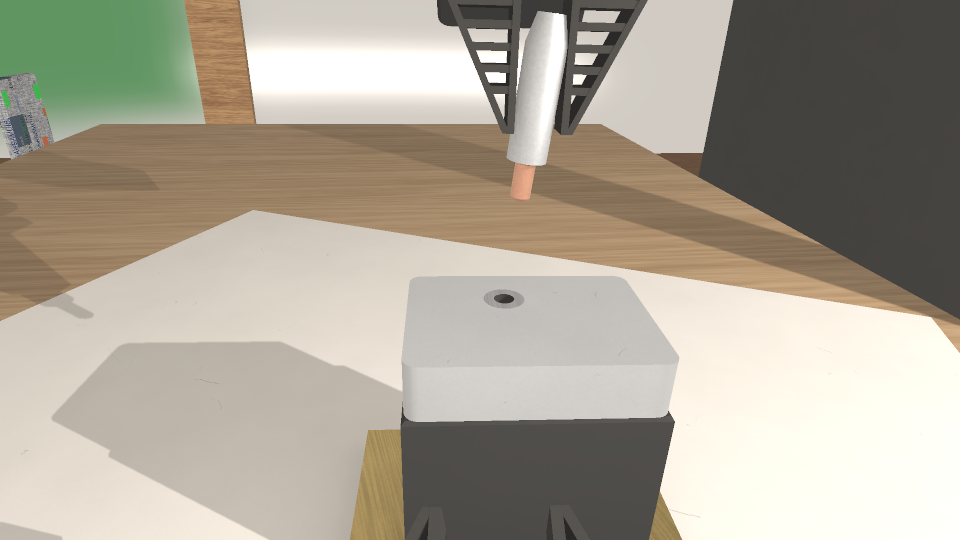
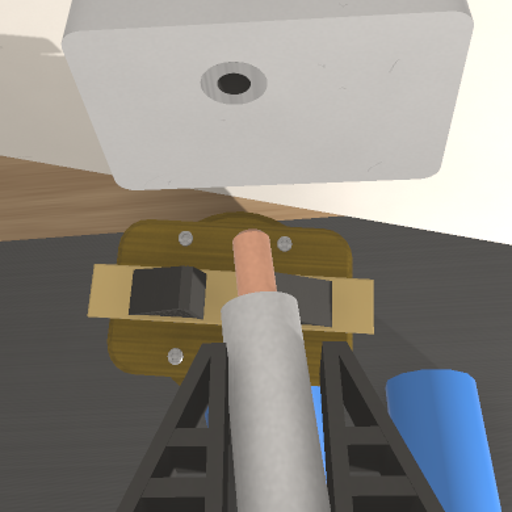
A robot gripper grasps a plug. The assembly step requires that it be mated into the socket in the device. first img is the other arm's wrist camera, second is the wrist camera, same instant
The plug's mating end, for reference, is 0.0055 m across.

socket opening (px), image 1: [504, 298]
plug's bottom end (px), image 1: [519, 199]
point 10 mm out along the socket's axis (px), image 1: [505, 268]
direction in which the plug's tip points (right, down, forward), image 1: [-0.13, 0.90, 0.42]
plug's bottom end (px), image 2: [250, 235]
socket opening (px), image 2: [233, 83]
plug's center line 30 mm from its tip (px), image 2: [278, 463]
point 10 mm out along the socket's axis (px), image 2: [233, 129]
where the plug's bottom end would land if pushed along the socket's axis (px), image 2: [249, 79]
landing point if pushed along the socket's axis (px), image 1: [513, 296]
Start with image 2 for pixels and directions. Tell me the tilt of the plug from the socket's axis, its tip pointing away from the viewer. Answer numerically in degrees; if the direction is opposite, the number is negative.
0
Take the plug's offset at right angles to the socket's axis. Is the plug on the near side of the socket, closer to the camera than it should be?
Yes
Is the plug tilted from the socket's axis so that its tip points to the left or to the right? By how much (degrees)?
left, 6°
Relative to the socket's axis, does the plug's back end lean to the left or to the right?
right
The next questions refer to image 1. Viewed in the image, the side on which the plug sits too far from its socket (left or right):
Right
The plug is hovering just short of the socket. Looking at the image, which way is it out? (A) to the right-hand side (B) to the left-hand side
A
